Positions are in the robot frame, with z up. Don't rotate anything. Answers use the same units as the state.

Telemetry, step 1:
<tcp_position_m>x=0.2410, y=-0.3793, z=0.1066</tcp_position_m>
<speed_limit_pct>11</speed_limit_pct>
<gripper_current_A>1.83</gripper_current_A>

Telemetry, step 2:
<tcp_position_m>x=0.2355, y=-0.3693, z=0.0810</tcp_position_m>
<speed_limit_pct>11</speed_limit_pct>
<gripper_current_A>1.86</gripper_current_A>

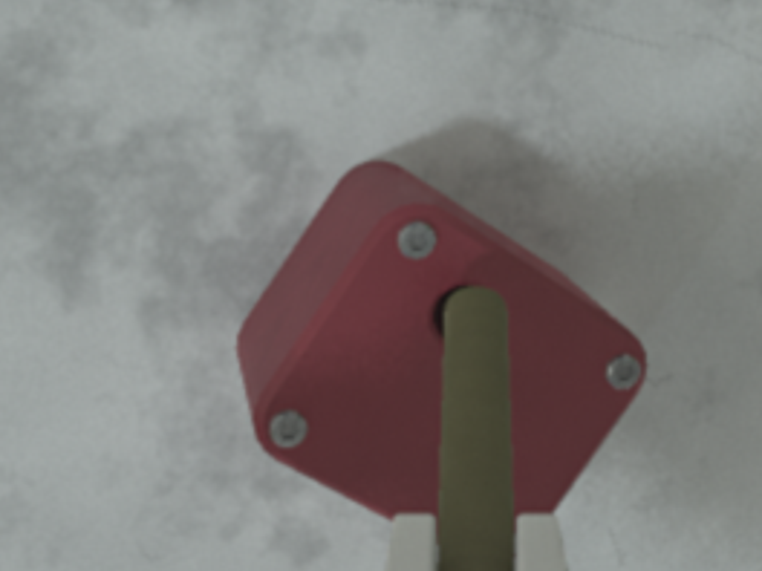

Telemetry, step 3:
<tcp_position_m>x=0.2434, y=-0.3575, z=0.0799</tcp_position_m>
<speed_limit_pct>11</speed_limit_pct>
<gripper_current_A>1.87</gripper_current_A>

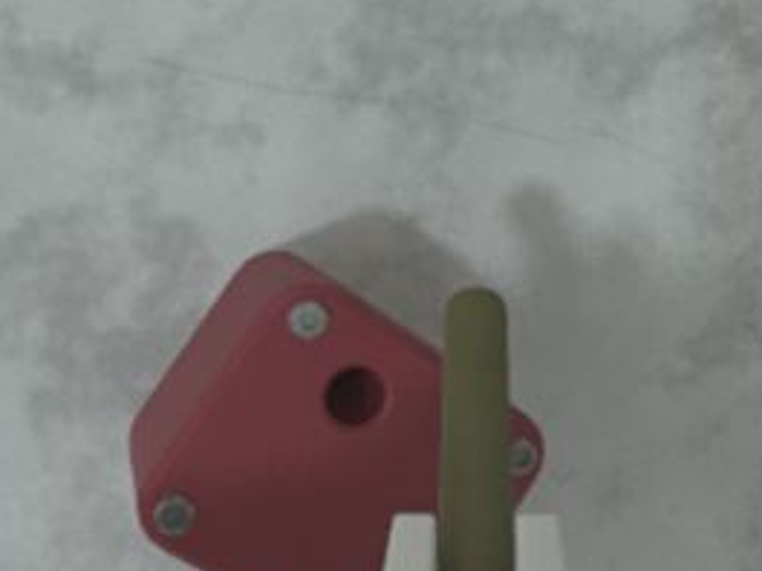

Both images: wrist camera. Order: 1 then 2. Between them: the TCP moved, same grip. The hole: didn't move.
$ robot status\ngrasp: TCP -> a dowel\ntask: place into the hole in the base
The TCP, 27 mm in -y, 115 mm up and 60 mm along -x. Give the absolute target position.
x=0.1834, y=-0.3845, z=0.1949
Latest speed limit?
11%
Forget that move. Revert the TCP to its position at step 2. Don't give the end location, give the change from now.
x=-0.0079, y=-0.0118, z=0.0011
